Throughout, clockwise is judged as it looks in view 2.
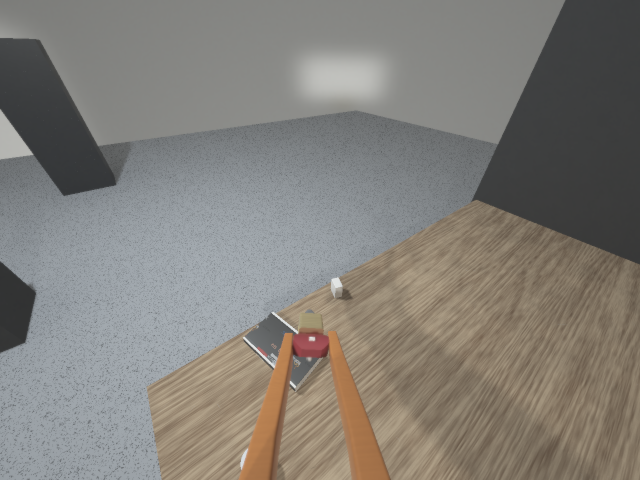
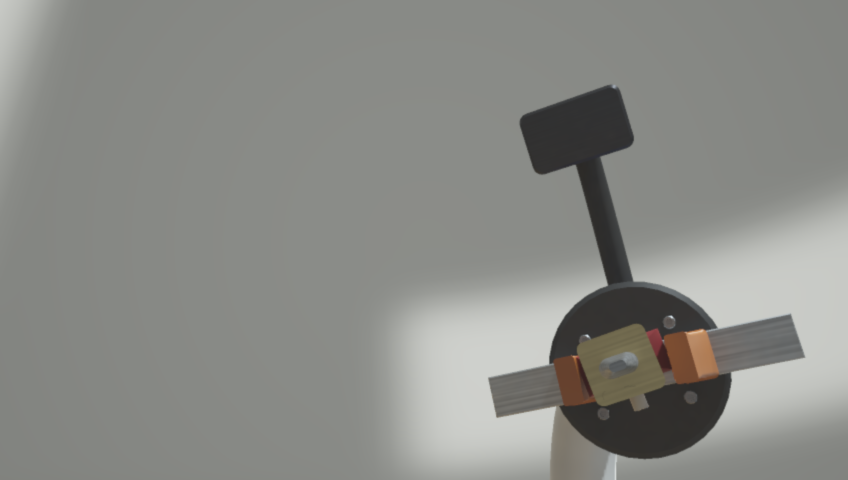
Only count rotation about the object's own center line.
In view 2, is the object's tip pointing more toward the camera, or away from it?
Toward
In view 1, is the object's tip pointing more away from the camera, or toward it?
Away
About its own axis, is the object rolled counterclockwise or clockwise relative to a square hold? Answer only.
Counterclockwise
